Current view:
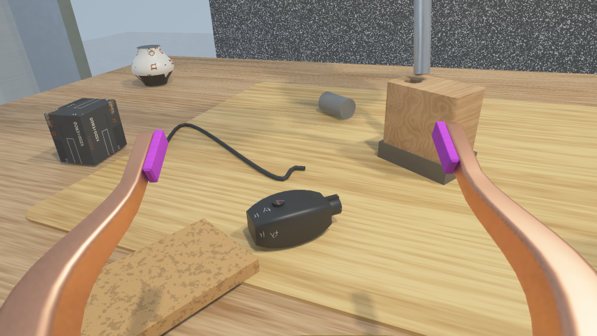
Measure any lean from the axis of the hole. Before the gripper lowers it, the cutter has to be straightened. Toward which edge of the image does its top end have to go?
Right
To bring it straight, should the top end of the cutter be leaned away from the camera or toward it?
Lean it 10 degrees toward the camera.
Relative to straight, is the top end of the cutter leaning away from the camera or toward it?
It leans 10 degrees away from the camera.
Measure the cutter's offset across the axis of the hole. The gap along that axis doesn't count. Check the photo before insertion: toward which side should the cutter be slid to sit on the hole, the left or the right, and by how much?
The left, 5.4 mm
